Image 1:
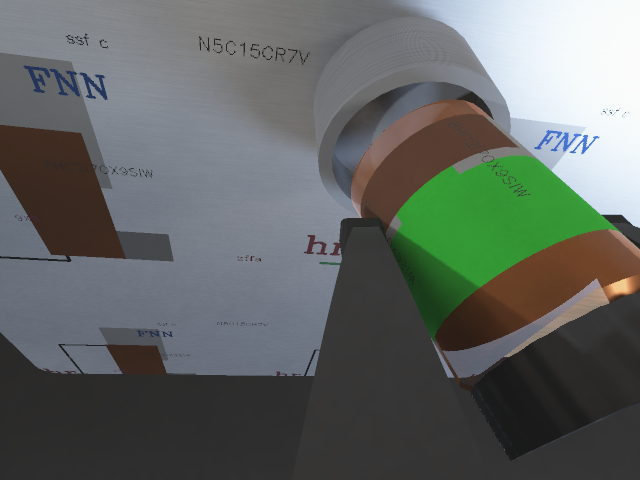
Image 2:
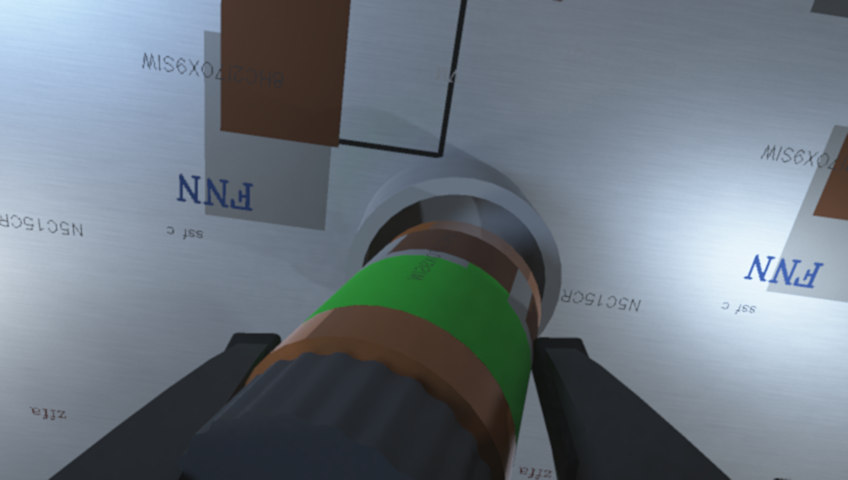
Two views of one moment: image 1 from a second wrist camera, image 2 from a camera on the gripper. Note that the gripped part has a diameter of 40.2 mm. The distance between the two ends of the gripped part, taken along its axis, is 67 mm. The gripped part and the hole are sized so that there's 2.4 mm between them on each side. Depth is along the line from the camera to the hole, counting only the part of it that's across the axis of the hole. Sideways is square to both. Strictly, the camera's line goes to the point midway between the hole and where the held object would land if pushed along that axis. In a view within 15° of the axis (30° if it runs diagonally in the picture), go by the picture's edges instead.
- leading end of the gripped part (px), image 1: (416, 165)
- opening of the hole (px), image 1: (411, 157)
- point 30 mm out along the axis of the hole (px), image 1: (438, 239)
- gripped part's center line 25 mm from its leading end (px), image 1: (469, 231)
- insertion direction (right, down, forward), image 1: [-0.05, -0.78, 0.62]
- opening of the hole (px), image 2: (452, 284)
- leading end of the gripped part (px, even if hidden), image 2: (454, 300)
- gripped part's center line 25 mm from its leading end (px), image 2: (422, 356)
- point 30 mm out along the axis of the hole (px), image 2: (460, 349)
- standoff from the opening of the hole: 0.54 cm
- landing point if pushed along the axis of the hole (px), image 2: (453, 290)
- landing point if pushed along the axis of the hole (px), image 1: (412, 152)
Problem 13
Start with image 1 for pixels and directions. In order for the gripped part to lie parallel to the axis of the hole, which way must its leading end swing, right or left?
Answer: right
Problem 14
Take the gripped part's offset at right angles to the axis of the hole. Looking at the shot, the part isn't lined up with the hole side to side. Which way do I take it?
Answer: Left
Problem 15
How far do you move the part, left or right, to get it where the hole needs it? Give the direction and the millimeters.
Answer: 0.6 mm left
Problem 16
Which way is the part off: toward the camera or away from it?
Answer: Toward the camera, 1.5 mm.
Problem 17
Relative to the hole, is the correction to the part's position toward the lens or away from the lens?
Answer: Away from the lens
